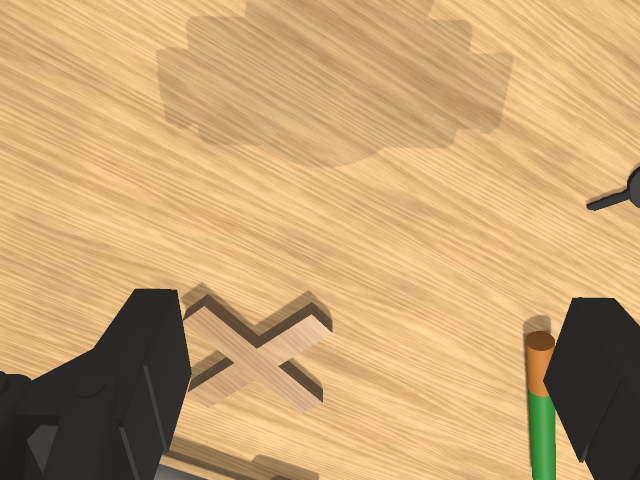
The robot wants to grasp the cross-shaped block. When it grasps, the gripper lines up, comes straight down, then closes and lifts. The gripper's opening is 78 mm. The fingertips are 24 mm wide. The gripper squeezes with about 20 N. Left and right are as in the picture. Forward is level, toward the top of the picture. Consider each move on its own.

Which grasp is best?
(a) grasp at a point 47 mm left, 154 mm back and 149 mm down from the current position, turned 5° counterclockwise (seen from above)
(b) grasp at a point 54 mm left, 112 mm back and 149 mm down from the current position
(a)

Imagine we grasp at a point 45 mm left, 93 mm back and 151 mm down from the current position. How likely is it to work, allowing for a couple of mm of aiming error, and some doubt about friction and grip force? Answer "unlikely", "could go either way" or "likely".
unlikely
